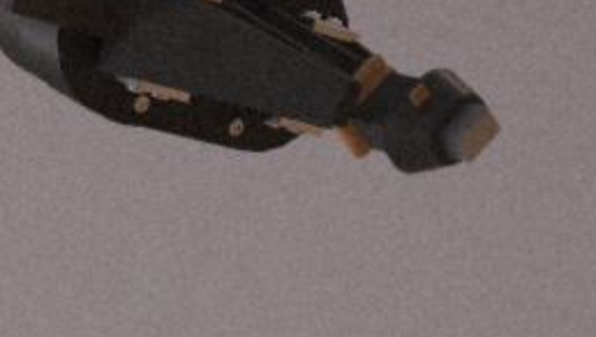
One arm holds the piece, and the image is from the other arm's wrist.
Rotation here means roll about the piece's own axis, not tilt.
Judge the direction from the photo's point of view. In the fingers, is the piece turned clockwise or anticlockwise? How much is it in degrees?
Clockwise, 31°
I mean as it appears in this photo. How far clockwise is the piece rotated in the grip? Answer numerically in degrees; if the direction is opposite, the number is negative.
31
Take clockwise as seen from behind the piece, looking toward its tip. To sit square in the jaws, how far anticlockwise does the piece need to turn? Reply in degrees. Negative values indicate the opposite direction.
-31
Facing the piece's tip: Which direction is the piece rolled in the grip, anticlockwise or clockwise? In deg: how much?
Clockwise, 31°
